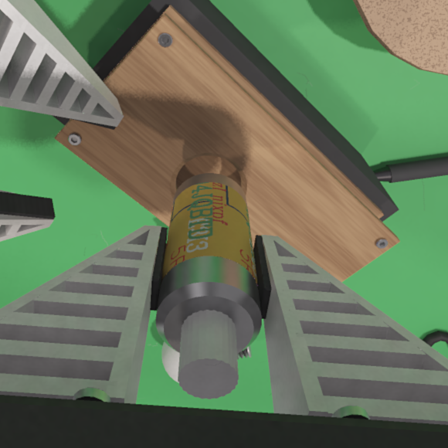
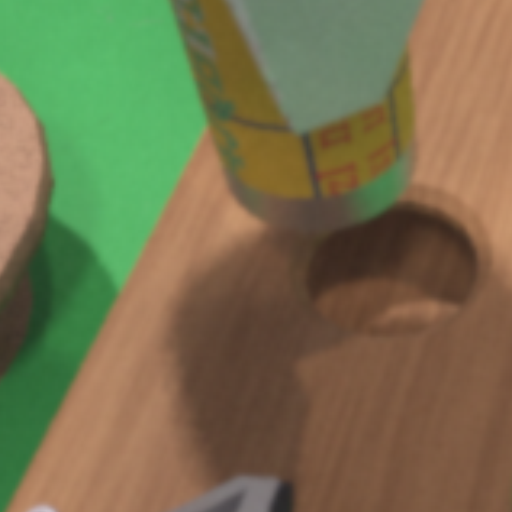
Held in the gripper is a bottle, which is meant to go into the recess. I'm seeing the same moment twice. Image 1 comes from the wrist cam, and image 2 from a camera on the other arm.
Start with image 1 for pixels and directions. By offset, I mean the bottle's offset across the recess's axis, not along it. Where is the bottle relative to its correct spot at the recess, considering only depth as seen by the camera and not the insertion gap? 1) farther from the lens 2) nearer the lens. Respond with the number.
2
